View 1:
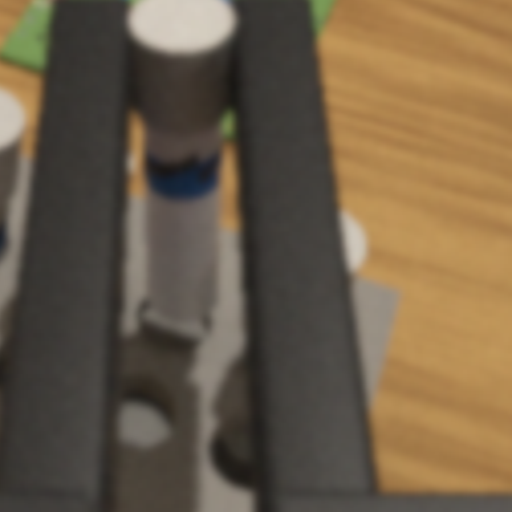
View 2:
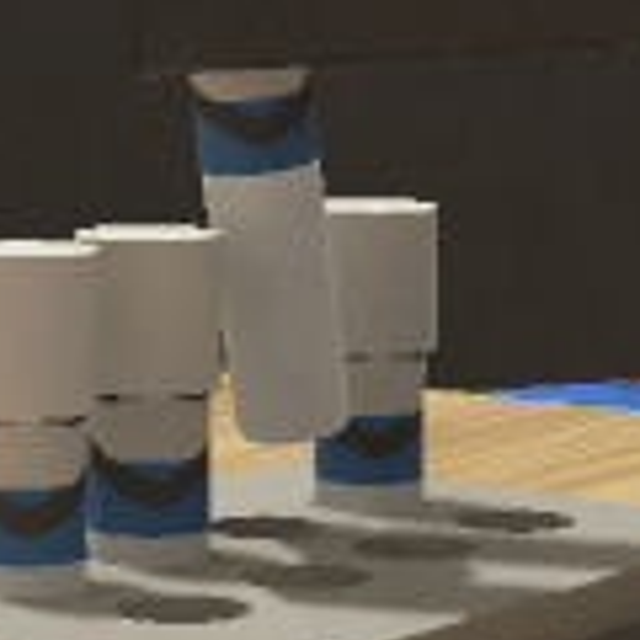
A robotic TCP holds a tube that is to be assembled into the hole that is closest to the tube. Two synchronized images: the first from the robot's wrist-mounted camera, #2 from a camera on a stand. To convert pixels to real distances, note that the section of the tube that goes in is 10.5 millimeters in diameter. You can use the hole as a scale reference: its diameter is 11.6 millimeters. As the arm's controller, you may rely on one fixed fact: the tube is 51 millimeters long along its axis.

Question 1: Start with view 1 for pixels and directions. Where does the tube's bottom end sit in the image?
[183, 298]
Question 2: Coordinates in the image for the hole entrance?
[174, 318]
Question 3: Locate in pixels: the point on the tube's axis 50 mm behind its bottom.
[181, 23]
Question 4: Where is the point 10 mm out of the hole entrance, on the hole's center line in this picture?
[183, 278]
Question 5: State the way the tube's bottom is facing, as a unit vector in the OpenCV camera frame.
[0.02, 0.80, 0.60]
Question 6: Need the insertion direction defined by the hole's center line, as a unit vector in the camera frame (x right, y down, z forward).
[-0.13, 0.74, 0.66]
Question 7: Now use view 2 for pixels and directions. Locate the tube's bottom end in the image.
[294, 429]
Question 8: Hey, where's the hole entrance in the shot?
[264, 527]
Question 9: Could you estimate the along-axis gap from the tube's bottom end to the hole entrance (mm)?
9 mm
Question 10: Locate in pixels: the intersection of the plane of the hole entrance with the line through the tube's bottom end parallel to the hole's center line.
[294, 528]
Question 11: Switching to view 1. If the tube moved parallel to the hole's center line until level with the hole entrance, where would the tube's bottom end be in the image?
[174, 335]
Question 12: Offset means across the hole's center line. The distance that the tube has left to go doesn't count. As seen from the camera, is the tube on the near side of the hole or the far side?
near
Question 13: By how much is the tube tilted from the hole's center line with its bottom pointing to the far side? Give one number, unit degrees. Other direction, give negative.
-3
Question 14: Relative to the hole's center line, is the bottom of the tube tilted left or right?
Right
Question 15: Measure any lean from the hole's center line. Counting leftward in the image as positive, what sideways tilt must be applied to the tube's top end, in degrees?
-9°
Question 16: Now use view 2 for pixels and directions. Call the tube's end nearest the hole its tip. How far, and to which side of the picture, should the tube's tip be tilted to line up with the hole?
7° to the left
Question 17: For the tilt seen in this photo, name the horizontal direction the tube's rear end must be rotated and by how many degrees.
Right, 7°
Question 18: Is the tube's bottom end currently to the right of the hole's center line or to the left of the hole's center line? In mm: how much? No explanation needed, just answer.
Right, 3 mm
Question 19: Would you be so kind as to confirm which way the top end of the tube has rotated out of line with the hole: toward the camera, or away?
Toward
